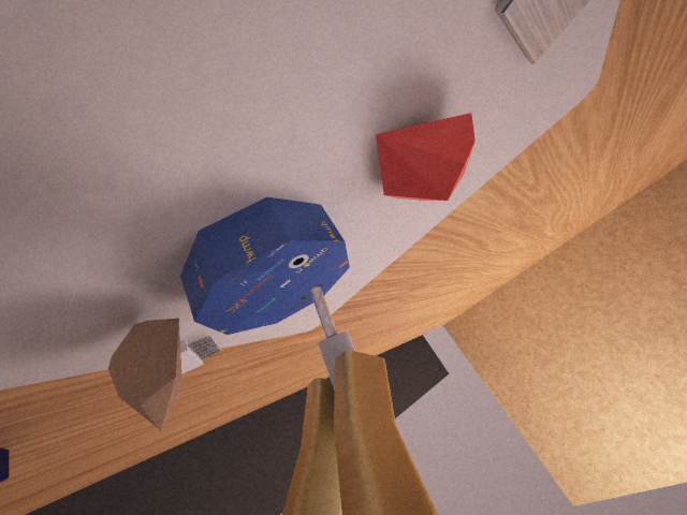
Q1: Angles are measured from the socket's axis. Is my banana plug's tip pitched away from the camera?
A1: No.
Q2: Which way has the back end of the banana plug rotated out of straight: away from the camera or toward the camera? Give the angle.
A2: Away from the camera, 7°
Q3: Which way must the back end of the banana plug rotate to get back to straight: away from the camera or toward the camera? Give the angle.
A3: Toward the camera, 7°
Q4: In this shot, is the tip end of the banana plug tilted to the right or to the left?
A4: It's tilted to the right.
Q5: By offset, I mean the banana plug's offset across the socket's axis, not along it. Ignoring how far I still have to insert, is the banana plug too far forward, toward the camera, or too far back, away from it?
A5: It's too far back.
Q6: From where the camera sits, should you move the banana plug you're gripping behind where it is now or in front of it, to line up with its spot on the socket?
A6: In front
